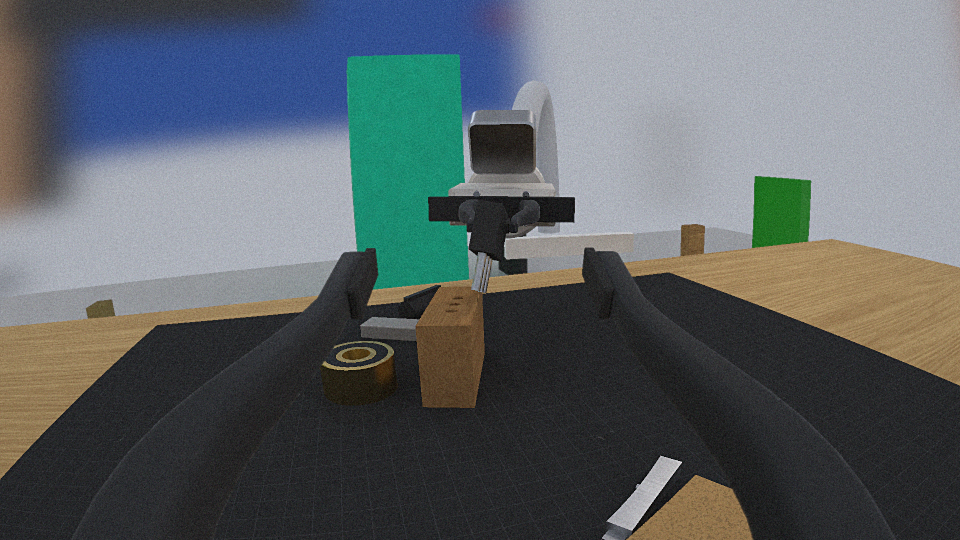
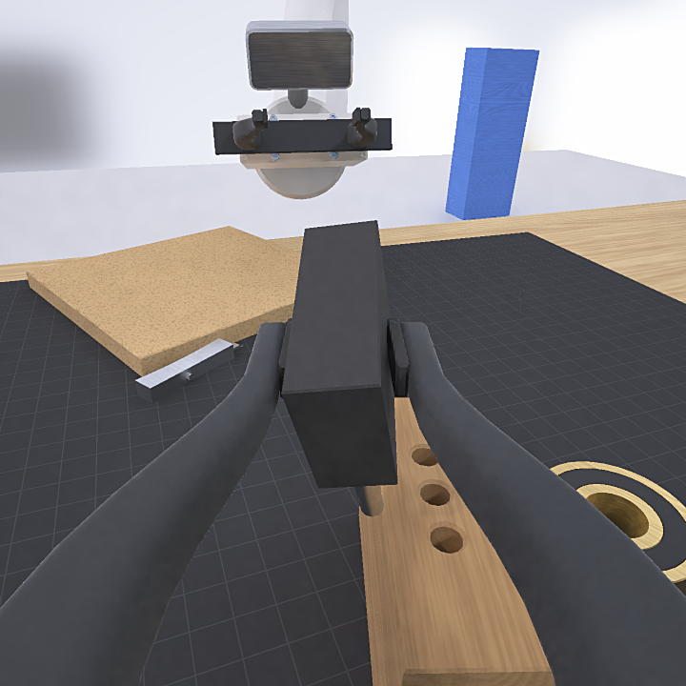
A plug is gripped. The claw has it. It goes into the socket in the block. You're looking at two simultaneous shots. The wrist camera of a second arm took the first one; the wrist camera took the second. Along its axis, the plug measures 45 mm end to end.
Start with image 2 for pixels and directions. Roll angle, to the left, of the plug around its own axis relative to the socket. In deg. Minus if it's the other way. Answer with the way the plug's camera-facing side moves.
5

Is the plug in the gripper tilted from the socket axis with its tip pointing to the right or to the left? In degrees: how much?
right, 8 deg

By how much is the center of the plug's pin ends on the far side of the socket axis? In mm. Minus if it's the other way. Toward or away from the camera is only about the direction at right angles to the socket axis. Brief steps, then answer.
Image 2: tip at [371, 452], socket at [435, 492]
Image 1: tip at [479, 291], socket at [454, 303]
Let g be the gap along the axis, d the offset away from image 2's camera, and s the offset to the right in image 2
s ≈ -14.3 mm
In image 2 it looks 5.3 mm out along the axis: 0.73 g + 0.68 d + 0.06 s = 5.3
In image 1 it looks 5.7 mm out along the axis: 0.96 g - 0.26 d + 0.1 s = 5.7
Solving: g = 7.7 mm, d = 0.8 mm
Answer: 0.8

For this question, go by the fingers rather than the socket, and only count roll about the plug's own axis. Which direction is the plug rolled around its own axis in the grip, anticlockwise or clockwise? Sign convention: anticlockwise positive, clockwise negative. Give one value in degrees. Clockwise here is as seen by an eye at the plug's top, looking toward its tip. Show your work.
Across its tip, its midline runs from [361, 452] to [381, 451]
Square in the fingers, that would run from [361, 453] to [381, 451]
So it's rolled about 2° clockwise
Answer: -2

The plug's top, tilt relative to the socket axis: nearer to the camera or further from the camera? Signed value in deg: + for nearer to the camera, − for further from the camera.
19

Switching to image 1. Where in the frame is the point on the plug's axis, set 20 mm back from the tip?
[485, 254]

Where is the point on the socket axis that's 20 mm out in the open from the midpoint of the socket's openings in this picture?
[453, 267]

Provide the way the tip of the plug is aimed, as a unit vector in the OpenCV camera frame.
[-0.18, 0.98, -0.06]

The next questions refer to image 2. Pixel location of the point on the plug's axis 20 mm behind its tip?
[358, 394]

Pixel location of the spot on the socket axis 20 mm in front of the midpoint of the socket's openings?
[447, 416]

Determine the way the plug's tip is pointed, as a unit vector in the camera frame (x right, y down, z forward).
[0.16, 0.68, 0.72]

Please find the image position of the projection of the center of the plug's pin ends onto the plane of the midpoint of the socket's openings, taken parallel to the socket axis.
[369, 479]

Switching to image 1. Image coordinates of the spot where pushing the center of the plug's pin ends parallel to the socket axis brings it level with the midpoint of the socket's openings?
[479, 305]

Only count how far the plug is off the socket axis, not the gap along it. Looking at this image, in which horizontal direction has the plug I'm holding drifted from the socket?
To the right.
